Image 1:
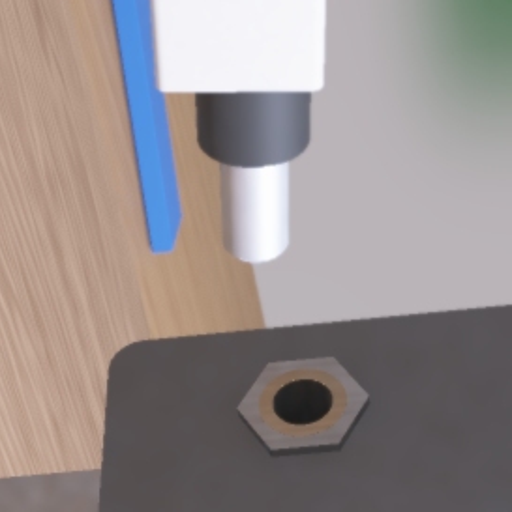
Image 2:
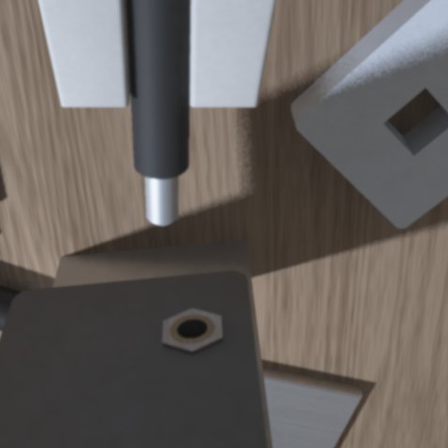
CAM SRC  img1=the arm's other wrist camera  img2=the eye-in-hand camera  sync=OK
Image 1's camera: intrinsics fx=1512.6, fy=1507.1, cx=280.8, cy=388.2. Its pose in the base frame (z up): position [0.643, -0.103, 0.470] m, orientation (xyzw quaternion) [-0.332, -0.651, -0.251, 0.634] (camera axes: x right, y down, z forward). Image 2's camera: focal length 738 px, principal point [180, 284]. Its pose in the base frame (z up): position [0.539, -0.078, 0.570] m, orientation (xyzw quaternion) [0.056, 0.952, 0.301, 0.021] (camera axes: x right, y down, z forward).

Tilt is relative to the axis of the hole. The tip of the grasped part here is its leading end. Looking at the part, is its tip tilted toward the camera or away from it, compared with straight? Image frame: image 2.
away
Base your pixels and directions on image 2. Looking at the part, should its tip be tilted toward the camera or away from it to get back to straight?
toward
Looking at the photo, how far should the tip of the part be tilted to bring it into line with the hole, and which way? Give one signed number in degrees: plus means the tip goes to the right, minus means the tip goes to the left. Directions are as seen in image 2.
6°
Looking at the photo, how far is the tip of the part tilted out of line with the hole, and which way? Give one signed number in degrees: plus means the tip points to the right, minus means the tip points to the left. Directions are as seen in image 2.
-6°
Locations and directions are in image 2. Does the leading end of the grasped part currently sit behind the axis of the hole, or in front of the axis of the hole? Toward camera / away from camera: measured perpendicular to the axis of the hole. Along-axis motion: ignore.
behind
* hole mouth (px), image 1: [302, 402]
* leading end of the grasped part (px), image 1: [255, 248]
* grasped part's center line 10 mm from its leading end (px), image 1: [253, 147]
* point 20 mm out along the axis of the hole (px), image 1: [278, 252]
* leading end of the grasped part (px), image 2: [162, 218]
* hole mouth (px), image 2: [192, 328]
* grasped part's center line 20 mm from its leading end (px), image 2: [160, 113]
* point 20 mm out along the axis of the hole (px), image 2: [179, 238]
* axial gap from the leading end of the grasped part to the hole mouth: 23 mm
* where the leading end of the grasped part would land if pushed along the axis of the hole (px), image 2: [178, 324]
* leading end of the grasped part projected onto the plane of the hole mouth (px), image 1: [285, 423]
